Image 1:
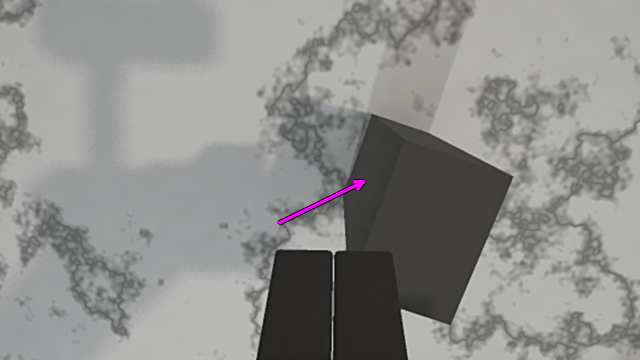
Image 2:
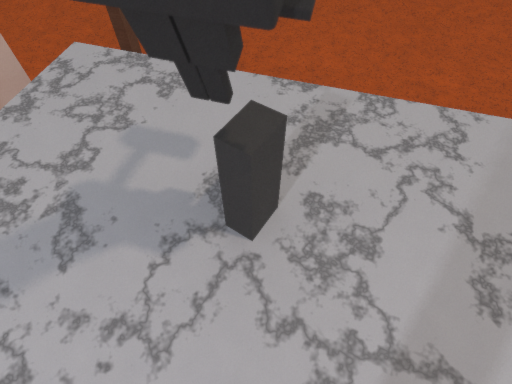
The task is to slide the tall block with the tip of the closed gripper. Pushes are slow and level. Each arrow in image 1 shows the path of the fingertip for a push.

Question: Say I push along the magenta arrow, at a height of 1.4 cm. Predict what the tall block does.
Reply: It slides, and turns counterclockwise by about 30° (seen from above).
